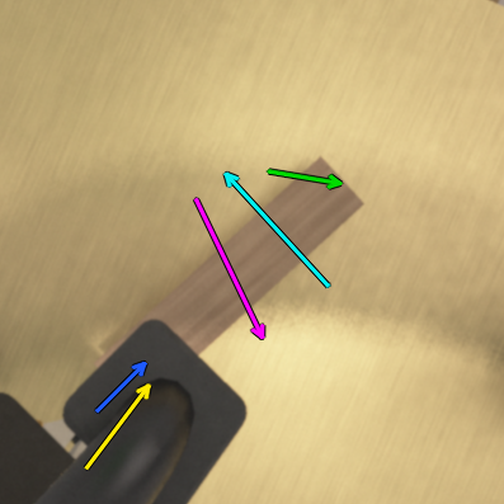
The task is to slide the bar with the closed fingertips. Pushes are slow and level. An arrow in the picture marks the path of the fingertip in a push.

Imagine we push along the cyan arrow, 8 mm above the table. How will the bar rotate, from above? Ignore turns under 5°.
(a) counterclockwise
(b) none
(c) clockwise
a
